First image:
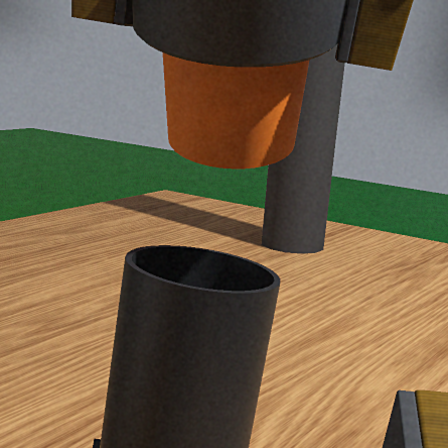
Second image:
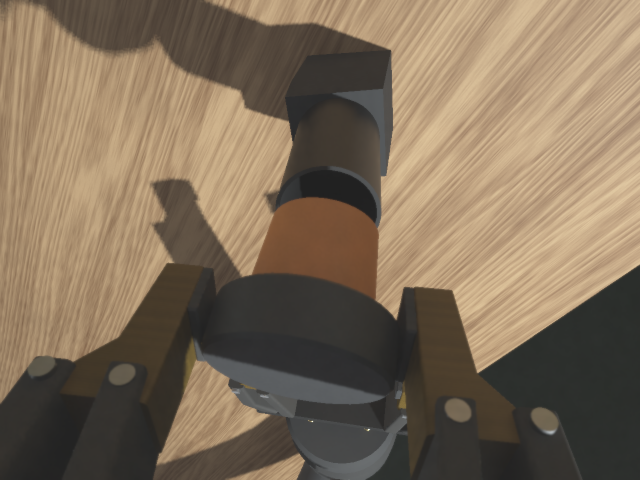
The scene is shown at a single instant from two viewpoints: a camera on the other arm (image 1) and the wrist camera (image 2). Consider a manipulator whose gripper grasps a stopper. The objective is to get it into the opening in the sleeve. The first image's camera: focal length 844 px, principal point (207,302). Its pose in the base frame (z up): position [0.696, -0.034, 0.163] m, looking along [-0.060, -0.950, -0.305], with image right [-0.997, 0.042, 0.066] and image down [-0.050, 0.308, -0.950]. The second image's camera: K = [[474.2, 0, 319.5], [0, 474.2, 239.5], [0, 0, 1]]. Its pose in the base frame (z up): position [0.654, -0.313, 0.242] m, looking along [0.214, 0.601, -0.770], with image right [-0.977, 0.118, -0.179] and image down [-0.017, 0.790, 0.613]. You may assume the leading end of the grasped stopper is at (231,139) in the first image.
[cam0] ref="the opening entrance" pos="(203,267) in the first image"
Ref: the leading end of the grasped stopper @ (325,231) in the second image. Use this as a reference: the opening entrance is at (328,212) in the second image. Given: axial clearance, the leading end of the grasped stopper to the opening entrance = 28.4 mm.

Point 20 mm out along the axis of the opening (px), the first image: (217,182)
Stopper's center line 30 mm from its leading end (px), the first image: (238,11)
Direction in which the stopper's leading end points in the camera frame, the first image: [-0.03, 0.80, 0.59]
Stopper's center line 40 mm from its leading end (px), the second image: (296,372)
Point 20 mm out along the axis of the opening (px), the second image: (323,249)
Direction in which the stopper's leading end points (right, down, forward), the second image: [0.17, -0.83, 0.53]
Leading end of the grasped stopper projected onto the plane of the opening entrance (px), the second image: (332,179)
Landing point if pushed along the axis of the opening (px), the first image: (212,254)
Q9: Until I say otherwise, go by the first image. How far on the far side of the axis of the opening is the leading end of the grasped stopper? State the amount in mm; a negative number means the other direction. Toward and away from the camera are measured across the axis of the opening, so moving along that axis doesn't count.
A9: 13
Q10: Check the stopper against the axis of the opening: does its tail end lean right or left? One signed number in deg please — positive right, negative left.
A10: -6
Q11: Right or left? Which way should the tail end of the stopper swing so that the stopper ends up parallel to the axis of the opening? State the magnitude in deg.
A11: Right, 6°
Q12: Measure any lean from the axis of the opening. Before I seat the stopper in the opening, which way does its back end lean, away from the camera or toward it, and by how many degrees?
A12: Toward the camera, by 19 degrees.
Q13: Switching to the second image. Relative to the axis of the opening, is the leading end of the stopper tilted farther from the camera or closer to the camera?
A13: Closer
